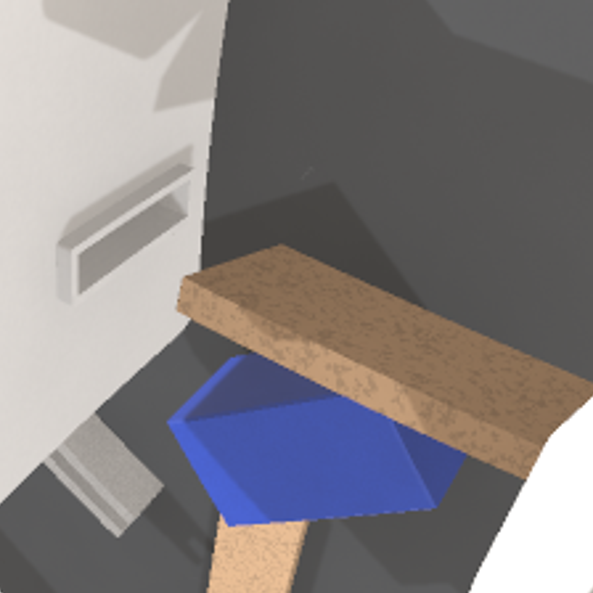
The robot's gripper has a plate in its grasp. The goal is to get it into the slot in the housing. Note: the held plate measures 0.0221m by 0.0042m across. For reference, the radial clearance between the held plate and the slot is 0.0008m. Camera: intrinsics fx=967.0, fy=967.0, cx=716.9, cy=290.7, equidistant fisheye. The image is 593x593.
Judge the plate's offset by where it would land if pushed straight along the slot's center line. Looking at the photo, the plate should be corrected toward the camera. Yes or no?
Yes

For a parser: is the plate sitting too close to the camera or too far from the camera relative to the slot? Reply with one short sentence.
It is too far from the camera.

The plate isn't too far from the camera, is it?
Yes, it is.

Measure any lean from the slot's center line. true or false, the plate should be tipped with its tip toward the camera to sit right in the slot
true

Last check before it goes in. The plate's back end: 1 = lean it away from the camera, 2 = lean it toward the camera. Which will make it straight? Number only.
1

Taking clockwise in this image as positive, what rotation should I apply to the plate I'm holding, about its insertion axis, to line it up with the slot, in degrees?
-15°

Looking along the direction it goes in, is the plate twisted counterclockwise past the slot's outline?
No.

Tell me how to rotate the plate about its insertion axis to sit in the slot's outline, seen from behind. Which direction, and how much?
Counterclockwise, 15 degrees

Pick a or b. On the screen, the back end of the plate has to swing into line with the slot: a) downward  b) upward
b

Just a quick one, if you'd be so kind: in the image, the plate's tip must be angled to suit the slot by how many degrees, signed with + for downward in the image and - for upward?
+2°
